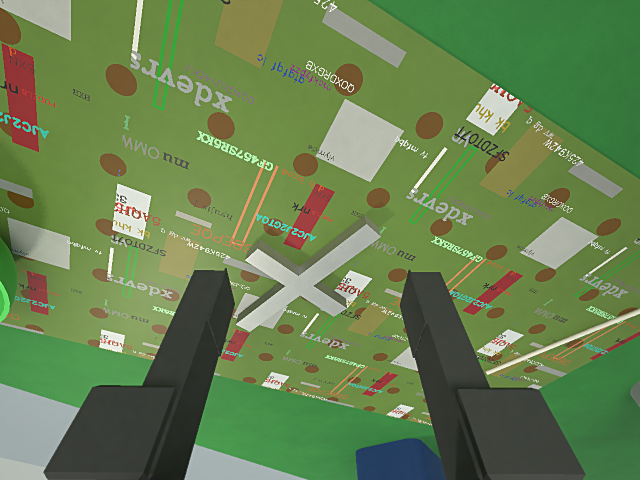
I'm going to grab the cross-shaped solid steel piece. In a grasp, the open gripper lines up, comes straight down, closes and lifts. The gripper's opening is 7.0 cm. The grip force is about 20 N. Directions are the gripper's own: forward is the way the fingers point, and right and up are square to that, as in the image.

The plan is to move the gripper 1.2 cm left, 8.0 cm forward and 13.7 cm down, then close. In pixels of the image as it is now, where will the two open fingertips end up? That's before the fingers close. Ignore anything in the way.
[263, 328] and [343, 329]

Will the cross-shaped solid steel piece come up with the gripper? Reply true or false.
false
